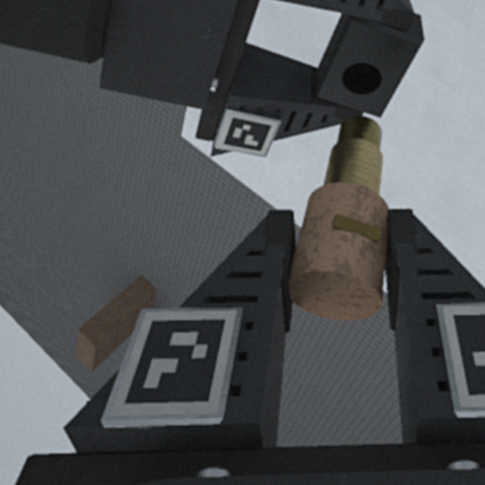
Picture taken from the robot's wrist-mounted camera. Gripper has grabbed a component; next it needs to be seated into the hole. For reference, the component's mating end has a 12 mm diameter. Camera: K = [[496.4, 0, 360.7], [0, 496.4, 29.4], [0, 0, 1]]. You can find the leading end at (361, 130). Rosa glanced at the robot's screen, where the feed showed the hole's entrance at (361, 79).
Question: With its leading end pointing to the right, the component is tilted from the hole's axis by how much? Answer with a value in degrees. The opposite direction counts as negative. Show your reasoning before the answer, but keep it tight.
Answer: Leading end at (361, 130)
30 mm back along its center line: (345, 226)
If it were straight, that would be at (357, 221)
The difference has a component of 11.8 px to the left
At about 4.37 px/mm, that's 11.8 / 4.37 = 2.7 mm
Its rear end leans asin(2.7 / 30) = 5° that way, so its leading end points to the right
=> 5
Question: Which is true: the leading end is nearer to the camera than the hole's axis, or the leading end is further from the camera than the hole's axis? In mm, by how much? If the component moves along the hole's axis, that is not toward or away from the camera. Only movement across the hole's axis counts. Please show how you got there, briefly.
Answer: Leading end at (361, 130), hole at (361, 79)
Gap along the axis ≈ 17.8 mm
Pushed straight in, it lands at (362, 90)
Its miss has a component of 11.1 px further from the camera
Scale that way ≈ 2.58 px/mm
Offset = 11.1 / 2.58 = 4.3 mm
=> 4.3 mm further
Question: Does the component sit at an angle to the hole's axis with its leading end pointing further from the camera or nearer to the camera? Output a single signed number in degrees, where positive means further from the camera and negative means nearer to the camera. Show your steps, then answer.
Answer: Leading end at (361, 130)
30 mm back along its center line: (345, 226)
If it were straight, that would be at (357, 221)
The difference has a component of 6.0 px further from the camera
At about 2.82 px/mm, that's 6.0 / 2.82 = 2.1 mm
Its rear end leans asin(2.1 / 30) = 4° that way, so its leading end points nearer to the camera
=> -4
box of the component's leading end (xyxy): [340, 115, 381, 144]
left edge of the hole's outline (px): (341, 78)
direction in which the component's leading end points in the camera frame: [0.12, -0.58, 0.81]
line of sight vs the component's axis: 47°
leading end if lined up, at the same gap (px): (360, 118)
